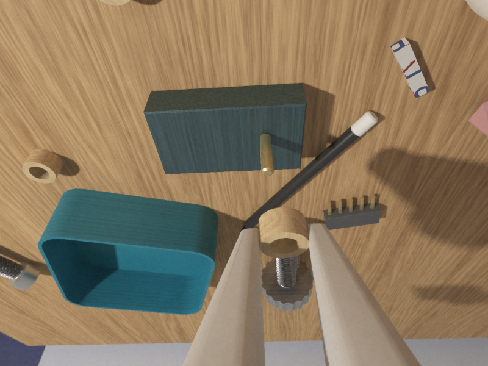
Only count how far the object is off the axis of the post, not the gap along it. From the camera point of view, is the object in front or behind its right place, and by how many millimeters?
Behind, 1.4 mm

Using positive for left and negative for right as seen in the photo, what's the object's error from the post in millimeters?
-4.6 mm

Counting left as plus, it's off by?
-4.6 mm
